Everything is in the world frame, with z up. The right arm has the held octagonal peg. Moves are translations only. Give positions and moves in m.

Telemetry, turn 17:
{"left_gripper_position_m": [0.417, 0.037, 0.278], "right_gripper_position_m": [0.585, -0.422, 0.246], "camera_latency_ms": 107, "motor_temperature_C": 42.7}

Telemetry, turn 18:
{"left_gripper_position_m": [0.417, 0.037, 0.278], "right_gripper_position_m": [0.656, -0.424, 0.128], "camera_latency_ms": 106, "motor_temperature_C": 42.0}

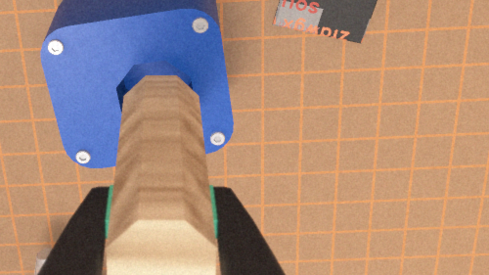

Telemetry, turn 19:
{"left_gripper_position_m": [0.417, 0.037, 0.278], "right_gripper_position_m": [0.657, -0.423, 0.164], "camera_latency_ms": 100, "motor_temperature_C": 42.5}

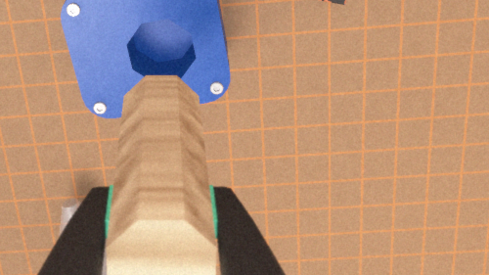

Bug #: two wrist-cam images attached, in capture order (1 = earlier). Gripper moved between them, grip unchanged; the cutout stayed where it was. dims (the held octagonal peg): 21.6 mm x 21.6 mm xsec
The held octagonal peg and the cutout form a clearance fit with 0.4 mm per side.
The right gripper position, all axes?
[0.657, -0.423, 0.164]
